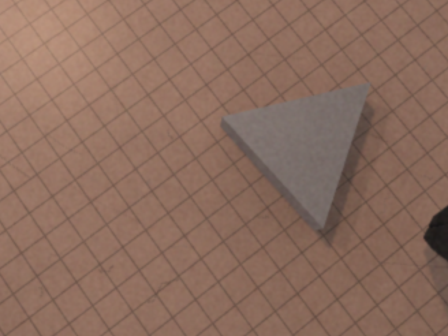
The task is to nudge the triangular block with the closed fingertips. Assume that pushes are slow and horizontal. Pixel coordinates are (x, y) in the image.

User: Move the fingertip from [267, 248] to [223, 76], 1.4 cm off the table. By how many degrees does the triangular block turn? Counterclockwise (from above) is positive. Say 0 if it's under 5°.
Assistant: -22
